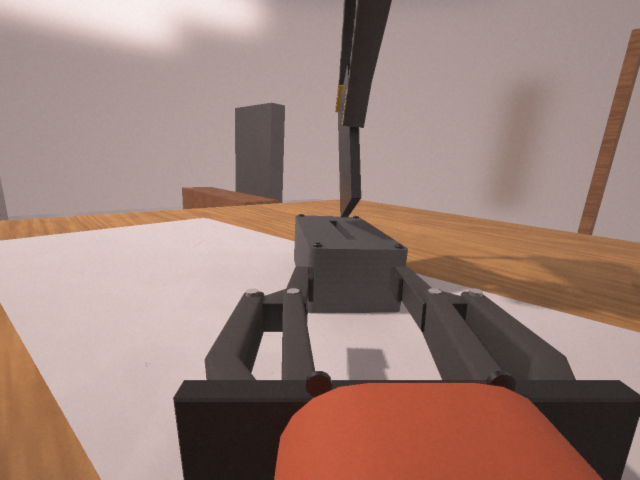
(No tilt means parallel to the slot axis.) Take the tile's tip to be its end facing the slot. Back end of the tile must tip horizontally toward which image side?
Right
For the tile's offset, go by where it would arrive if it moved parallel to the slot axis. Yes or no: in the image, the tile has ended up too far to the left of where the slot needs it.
No
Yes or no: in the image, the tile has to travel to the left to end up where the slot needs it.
Yes
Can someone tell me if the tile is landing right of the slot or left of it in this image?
It's landing right of it.
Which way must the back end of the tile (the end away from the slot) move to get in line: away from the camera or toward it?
Toward it
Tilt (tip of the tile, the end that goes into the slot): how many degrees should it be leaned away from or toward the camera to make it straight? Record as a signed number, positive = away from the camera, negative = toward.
20°
